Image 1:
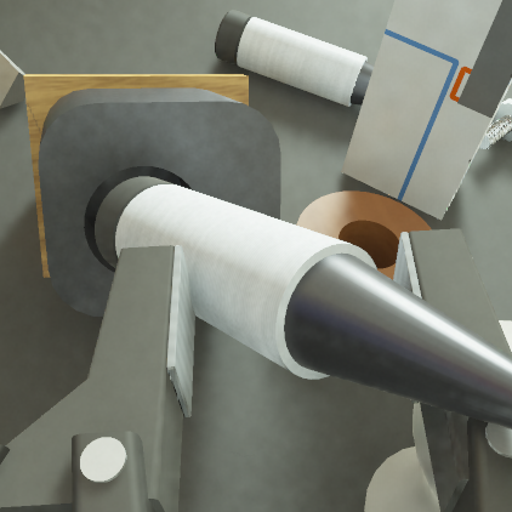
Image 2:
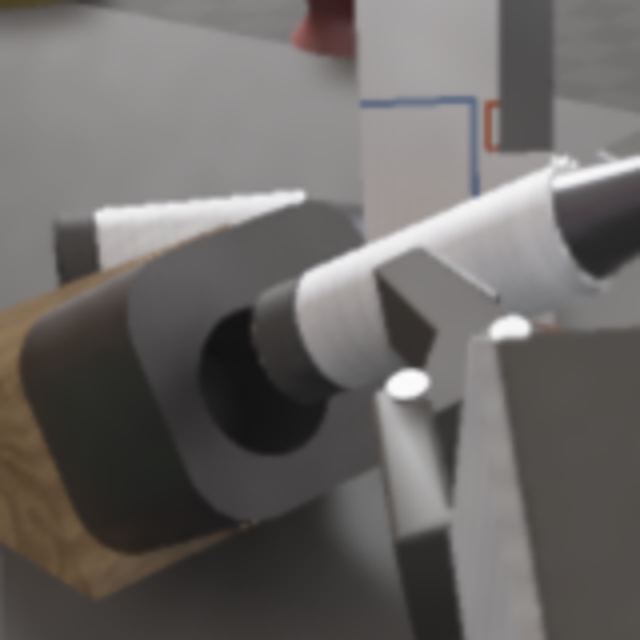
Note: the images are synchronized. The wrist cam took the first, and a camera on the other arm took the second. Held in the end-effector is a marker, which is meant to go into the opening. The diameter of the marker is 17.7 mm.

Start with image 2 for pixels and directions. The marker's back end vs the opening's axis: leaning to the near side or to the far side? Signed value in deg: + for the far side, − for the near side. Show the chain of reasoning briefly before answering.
Leading end at [287, 348]
50 mm back along its center line: [578, 228]
If it were straight, that would be at [496, 263]
The difference has a component of 106.2 px to the far side
At about 5.82 px/mm, that's 106.2 / 5.82 = 18.2 mm
Its back end leans asin(18.2 / 50) = 21° that way, so its leading end points to the near side
Final answer: 21
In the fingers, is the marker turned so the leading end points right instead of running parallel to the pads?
no
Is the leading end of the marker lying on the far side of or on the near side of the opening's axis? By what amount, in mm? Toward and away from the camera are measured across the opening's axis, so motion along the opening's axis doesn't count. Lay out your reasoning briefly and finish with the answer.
Image 2: leading end at [287, 348], opening at [265, 380]
Image 1: leading end at [138, 224], opening at [144, 223]
Let g be the gap along the axis, d the offset away from image 2's camera, and s the offset downward in image 2
s ≈ -3.2 mm
In image 2 it looks 4.8 mm out along the axis: 0.56 g + 0.83 d + 0.01 s = 4.8
In image 1 it looks -1.0 mm across the axis (right is positive): 0.93 d - 0.38 s = -1.0
Solving: g = 12.2 mm, d = -2.4 mm
Final answer: 2.4 mm to the near side
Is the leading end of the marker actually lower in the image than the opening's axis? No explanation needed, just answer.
no
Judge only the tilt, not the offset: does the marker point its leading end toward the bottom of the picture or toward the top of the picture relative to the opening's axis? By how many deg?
0 degrees
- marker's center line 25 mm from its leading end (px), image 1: [216, 259]
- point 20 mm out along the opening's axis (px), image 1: [158, 253]
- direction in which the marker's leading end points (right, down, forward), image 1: [-0.63, -0.24, 0.73]
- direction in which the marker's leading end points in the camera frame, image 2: [-0.75, 0.31, 0.59]
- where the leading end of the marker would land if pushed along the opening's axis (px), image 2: [244, 366]
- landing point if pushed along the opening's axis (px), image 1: [132, 208]
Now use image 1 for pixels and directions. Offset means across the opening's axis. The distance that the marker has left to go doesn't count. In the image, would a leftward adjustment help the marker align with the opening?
No
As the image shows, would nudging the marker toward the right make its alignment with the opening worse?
No
